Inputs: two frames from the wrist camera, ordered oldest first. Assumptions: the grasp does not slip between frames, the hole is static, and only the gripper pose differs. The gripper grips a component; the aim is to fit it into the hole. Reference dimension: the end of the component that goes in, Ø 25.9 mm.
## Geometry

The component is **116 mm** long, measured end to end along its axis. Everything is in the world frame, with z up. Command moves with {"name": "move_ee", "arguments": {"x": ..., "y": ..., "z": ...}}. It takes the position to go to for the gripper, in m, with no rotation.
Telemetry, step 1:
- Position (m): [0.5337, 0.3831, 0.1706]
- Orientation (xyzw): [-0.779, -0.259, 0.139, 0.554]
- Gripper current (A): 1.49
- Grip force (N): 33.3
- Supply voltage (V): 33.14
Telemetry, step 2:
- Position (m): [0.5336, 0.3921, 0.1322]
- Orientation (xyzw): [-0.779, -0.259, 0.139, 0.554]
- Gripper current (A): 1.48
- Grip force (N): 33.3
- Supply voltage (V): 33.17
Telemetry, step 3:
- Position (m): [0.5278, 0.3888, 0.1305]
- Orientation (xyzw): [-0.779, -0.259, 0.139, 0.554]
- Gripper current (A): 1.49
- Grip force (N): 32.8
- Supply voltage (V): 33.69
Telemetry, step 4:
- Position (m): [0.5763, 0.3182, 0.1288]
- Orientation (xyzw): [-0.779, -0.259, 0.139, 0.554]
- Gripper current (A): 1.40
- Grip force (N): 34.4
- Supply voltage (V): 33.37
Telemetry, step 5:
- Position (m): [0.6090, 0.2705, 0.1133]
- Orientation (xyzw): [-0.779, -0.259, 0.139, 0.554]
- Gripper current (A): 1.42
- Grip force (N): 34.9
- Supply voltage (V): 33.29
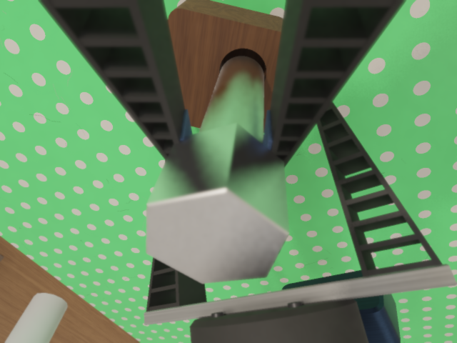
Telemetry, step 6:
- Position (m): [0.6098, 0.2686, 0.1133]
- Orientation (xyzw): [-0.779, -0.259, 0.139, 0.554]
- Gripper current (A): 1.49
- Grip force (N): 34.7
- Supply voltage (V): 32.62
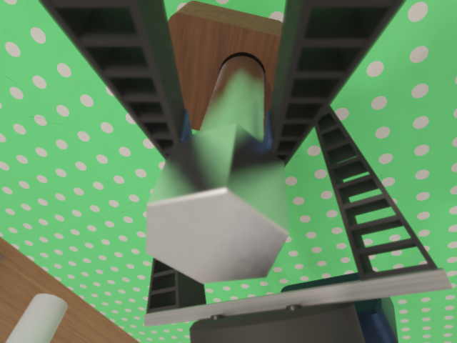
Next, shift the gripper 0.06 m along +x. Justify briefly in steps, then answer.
Now at [0.6098, 0.2686, 0.1133]
Move by [0.0600, 0.0000, 0.0000]
x: 0.6098 + 0.0600 = 0.6698
y: 0.2686 + 0.0000 = 0.2686
z: 0.1133 + 0.0000 = 0.1133
=> {"name": "move_ee", "arguments": {"x": 0.6698, "y": 0.2686, "z": 0.1133}}

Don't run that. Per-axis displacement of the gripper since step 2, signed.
[0.0762, -0.1235, -0.0189]
